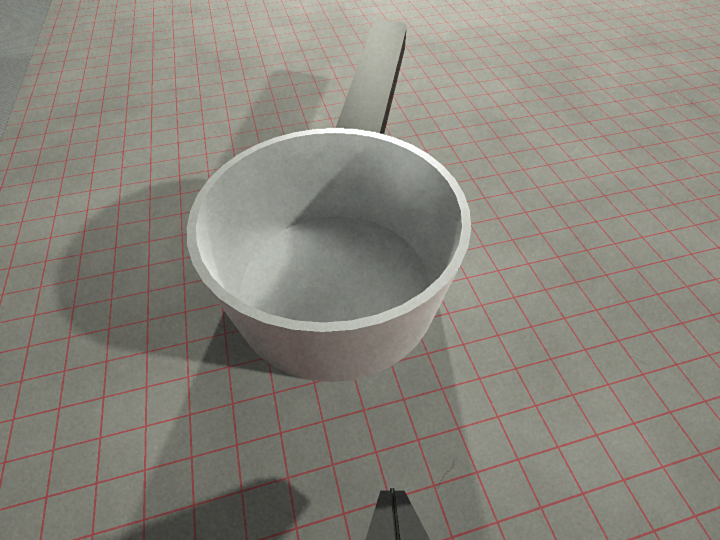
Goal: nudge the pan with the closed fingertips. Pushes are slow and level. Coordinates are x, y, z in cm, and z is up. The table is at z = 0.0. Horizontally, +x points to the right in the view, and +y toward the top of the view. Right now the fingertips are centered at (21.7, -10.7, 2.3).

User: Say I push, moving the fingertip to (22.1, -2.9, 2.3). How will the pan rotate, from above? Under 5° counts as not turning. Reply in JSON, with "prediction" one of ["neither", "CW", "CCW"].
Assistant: {"prediction": "CCW"}
